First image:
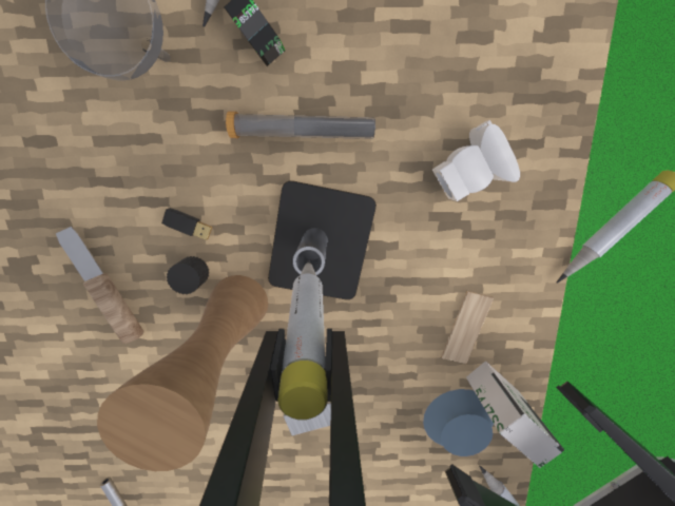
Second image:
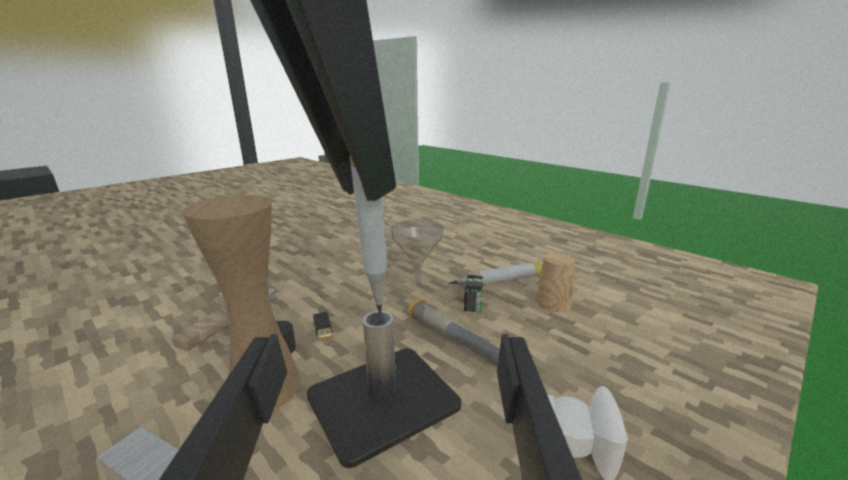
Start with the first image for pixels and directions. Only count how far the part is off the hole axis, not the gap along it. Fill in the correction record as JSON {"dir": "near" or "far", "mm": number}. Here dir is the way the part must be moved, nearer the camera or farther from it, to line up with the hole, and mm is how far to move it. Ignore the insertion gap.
{"dir": "far", "mm": 1.9}
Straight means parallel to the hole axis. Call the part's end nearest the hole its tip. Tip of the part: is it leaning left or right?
Left.
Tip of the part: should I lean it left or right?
Right.
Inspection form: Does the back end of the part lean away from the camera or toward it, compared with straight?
The back end leans 4° away from the camera.
